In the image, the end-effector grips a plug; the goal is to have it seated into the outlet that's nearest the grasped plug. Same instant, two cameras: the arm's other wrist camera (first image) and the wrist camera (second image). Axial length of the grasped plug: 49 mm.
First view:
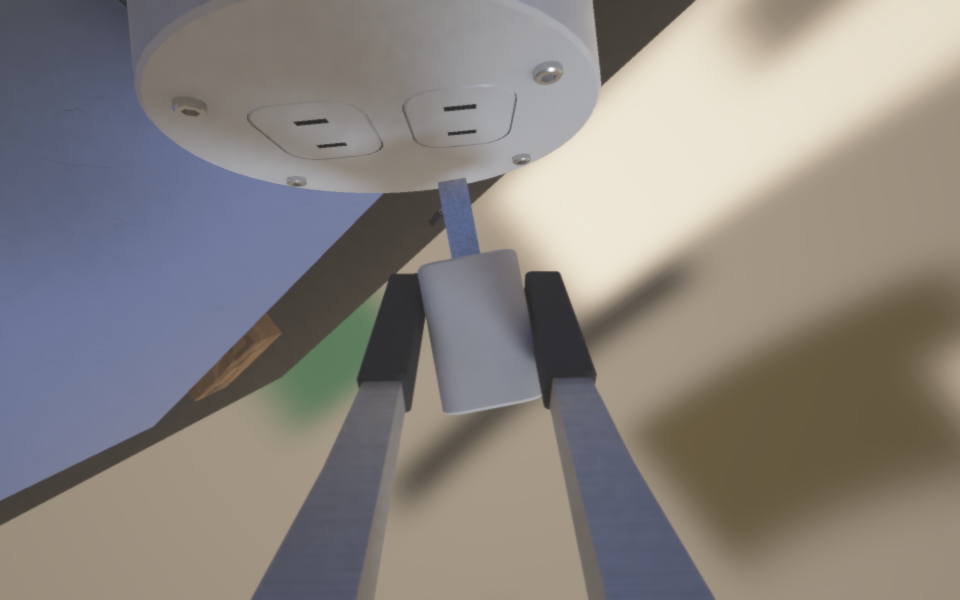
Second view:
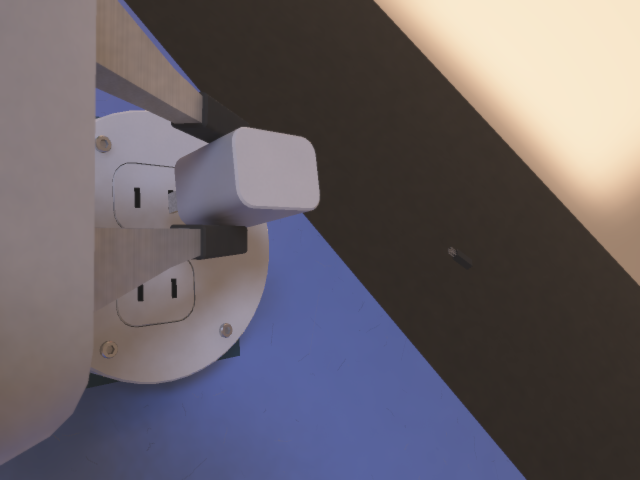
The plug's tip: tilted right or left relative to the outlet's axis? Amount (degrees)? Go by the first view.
5 degrees left
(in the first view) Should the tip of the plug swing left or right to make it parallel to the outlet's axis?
Right
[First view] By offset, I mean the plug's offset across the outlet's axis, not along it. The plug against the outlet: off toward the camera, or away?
away
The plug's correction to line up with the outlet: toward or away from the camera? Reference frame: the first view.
Toward
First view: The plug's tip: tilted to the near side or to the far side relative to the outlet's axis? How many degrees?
3 degrees to the far side
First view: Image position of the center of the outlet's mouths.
(461,121)
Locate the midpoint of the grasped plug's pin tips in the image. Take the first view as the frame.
(453,189)
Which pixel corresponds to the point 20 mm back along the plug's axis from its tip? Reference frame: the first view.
(469,273)
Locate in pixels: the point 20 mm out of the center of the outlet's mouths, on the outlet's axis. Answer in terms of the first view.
(470,208)
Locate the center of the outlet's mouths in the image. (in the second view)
(154,198)
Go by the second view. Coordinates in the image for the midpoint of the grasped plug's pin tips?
(187,204)
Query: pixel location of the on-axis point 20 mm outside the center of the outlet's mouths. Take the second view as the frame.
(186,191)
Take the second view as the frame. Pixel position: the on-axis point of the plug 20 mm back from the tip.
(220,192)
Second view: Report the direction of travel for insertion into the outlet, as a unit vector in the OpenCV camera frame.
[-0.73, 0.06, 0.68]
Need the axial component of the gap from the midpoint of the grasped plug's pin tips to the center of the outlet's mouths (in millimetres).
14.2
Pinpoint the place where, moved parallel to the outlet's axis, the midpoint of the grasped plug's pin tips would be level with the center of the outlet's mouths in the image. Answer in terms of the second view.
(165,208)
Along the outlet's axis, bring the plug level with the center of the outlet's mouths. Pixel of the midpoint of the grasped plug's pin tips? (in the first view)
(447,129)
